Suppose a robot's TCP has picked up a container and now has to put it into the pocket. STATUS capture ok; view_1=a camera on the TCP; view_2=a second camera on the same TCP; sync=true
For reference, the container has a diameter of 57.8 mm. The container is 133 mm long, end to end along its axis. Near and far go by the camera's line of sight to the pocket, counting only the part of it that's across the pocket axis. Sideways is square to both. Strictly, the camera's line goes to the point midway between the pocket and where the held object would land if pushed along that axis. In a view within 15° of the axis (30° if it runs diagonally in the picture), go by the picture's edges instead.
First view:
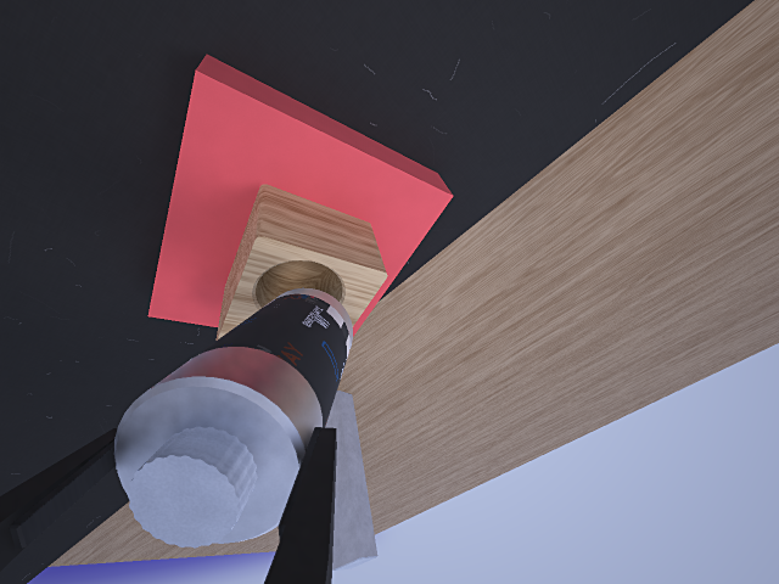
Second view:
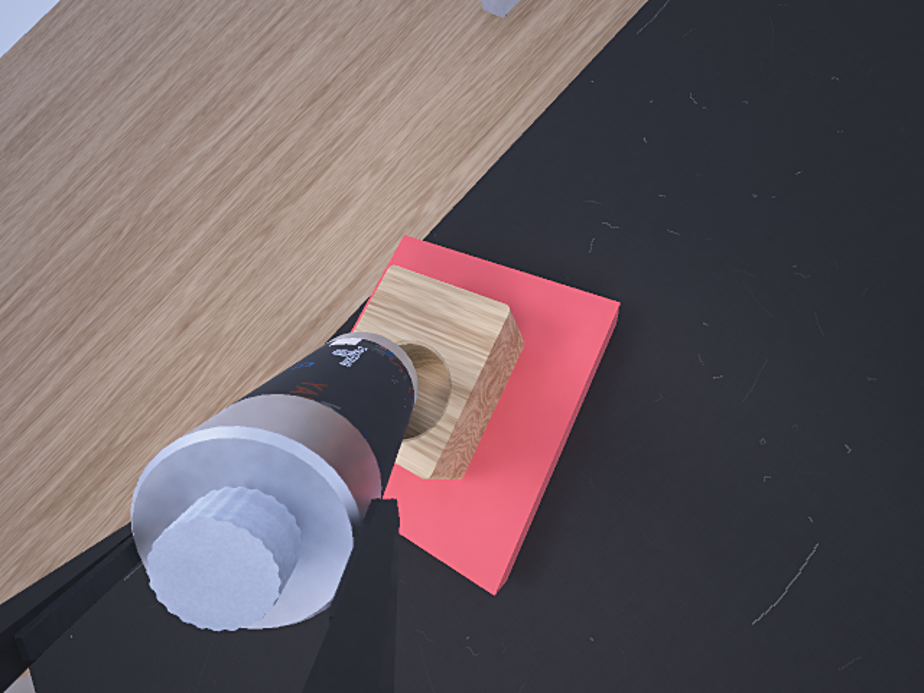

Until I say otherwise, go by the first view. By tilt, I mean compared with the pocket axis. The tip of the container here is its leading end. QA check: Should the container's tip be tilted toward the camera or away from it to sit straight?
The tip should be tilted 31° toward the camera.
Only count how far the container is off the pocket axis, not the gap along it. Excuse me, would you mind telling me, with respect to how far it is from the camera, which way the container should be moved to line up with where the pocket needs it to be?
Farther from the camera
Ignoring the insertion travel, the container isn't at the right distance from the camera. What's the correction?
Move it farther from the camera.
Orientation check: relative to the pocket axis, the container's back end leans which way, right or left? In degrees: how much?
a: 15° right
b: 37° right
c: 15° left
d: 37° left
c
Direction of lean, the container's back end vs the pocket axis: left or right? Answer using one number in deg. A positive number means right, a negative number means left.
-15
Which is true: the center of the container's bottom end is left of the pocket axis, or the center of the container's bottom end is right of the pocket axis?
right
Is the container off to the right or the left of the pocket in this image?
The right
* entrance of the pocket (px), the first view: (300, 295)
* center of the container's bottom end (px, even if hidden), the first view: (308, 331)
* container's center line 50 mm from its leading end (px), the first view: (283, 365)
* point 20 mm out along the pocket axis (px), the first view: (301, 315)
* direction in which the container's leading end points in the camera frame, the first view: [0.00, -0.22, 0.97]
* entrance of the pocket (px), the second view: (401, 389)
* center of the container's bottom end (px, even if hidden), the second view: (364, 384)
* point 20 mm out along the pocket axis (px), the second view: (387, 382)
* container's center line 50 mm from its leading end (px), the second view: (335, 421)
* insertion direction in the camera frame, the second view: [0.27, 0.30, 0.91]
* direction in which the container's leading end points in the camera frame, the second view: [0.00, -0.22, 0.97]
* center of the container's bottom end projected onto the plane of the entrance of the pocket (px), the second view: (395, 397)
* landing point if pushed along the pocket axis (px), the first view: (305, 289)
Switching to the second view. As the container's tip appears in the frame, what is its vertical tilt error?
Tip tilted up
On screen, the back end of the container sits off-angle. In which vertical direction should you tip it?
Up
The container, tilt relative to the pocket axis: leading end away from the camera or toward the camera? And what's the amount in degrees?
away, 28°
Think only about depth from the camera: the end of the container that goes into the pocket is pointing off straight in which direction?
Away from the camera
